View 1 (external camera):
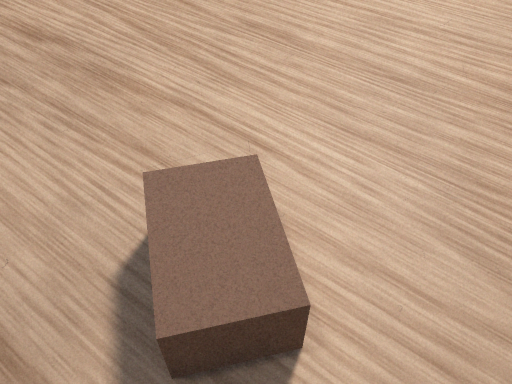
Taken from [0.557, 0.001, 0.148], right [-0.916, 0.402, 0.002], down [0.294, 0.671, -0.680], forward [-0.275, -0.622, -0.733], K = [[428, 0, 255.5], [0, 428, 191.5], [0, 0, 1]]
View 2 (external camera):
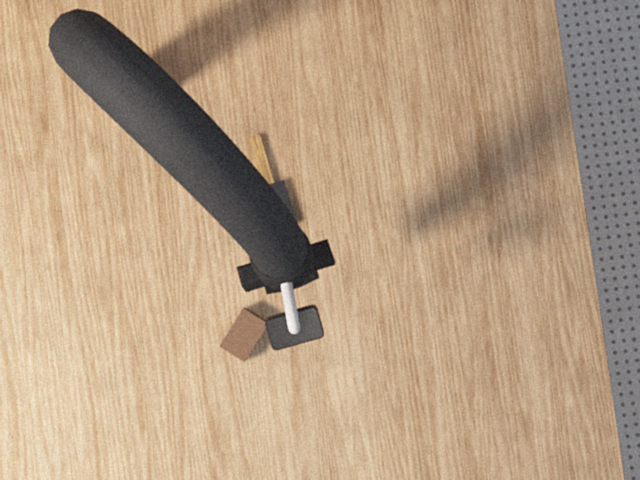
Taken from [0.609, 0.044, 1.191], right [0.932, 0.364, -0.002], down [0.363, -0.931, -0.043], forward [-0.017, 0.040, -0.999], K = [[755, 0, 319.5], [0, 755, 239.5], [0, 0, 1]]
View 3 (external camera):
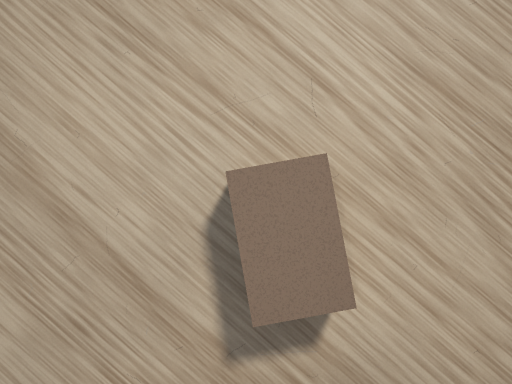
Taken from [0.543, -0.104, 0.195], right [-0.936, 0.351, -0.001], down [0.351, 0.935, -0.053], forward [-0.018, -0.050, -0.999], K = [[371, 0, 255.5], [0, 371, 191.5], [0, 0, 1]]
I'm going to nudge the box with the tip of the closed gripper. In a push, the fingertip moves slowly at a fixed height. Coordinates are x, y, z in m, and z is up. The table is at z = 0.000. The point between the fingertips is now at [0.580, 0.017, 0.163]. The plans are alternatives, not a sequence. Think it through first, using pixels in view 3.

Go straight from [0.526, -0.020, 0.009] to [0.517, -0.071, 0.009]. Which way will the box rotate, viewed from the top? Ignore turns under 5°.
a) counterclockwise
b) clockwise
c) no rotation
Center of mass: [287, 236]
Path: [348, 361] to [328, 257]
Looking along the push, its line passes 0.019 m right of the center of mass.
Pushing on the right turns it counterclockwise.
Answer: a

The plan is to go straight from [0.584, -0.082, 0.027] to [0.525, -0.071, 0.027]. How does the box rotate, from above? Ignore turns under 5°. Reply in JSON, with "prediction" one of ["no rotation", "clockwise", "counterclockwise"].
Center of mass: [287, 236]
Path: [187, 291] to [320, 266]
Looking along the push, its line passes 0.015 m right of the center of mass.
Pushing on the right turns it counterclockwise.
Answer: {"prediction": "counterclockwise"}
